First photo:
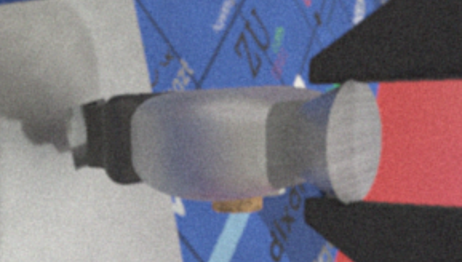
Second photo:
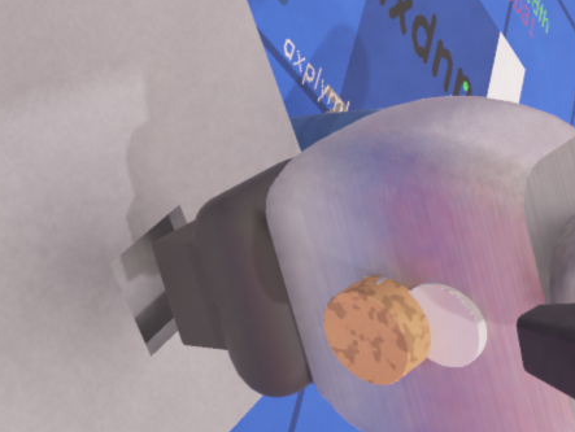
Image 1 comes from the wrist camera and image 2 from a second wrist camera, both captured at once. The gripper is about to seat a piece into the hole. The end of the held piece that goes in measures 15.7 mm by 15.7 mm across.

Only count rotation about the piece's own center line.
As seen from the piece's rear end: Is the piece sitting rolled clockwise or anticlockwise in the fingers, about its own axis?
Anticlockwise
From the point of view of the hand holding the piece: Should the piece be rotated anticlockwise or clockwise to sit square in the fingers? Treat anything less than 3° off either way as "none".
Clockwise
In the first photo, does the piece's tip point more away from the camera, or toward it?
Away
